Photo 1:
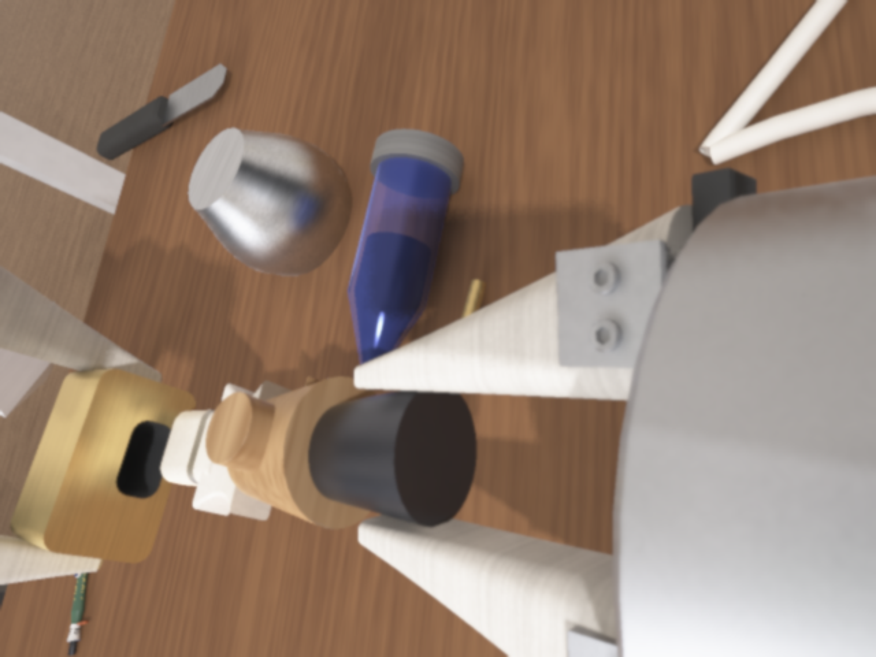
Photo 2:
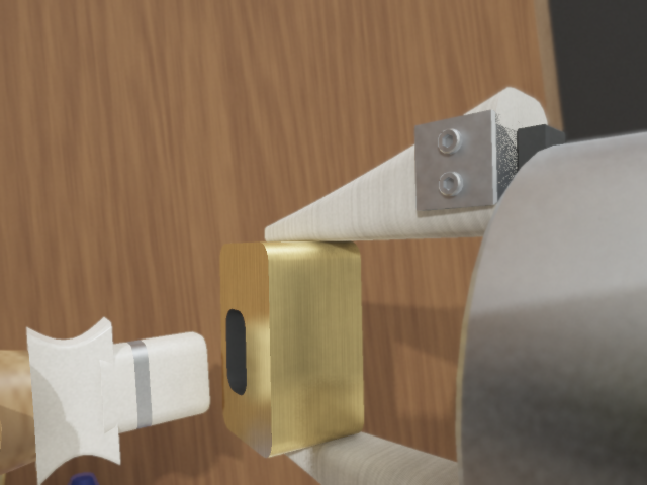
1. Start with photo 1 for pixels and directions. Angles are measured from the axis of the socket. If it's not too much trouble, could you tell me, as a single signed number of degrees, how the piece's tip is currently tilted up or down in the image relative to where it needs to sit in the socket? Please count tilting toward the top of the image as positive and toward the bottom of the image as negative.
-2.5°
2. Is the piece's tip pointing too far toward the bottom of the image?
Yes
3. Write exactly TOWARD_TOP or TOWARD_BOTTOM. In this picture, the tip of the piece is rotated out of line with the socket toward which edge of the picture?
TOWARD_BOTTOM
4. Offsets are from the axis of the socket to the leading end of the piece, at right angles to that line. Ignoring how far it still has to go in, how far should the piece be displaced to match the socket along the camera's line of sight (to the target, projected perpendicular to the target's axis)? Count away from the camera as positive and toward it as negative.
-7.8 mm
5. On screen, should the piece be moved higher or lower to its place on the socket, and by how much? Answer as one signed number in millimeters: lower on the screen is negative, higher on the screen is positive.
-4.8 mm
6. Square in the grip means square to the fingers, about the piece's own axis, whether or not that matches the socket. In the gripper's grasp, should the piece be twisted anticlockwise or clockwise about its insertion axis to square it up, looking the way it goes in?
Anticlockwise
